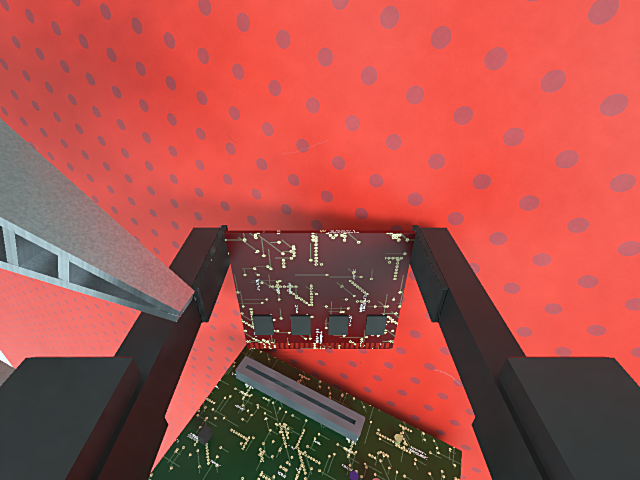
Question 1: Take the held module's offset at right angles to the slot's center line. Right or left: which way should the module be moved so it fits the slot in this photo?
left
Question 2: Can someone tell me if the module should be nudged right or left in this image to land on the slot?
It should be nudged left.
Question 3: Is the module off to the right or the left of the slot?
It's off to the right.
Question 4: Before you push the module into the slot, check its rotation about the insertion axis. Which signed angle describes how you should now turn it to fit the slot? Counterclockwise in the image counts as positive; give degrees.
-23°
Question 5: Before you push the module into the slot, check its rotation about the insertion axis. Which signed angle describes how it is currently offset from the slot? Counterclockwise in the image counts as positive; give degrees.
+23°
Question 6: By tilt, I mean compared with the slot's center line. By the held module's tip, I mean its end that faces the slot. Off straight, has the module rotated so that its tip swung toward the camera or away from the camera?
Toward the camera
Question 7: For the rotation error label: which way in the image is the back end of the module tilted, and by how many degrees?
Left, 9°
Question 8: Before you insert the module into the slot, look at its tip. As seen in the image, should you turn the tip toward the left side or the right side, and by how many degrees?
The left side, 9 degrees
